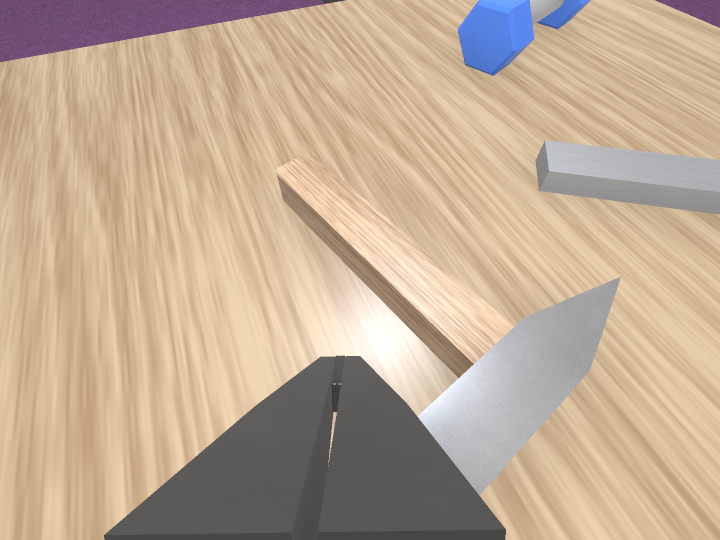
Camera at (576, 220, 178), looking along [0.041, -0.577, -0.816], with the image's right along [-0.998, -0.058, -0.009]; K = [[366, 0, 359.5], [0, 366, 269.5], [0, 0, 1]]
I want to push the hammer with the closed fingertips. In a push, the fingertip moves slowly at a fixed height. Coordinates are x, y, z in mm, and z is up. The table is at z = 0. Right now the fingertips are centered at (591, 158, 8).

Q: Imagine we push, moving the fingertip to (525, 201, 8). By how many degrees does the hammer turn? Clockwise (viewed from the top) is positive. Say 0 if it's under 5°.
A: -45
